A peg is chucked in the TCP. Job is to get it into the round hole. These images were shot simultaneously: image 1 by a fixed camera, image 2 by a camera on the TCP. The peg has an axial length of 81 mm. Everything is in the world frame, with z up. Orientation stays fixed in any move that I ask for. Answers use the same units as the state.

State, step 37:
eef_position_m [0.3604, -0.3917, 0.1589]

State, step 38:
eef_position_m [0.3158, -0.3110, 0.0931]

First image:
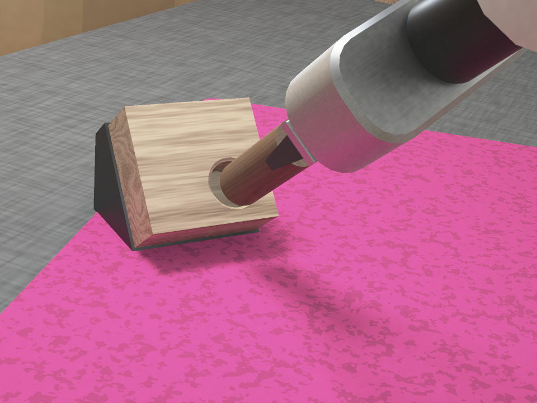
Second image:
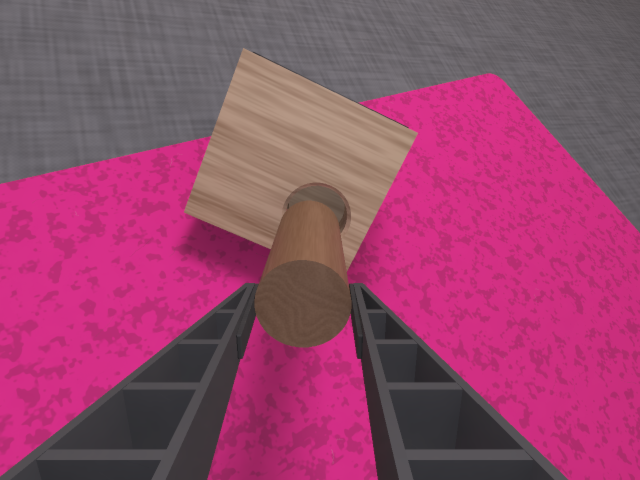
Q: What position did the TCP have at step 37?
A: [0.3604, -0.3917, 0.1589]
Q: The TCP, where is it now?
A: [0.3158, -0.3110, 0.0931]
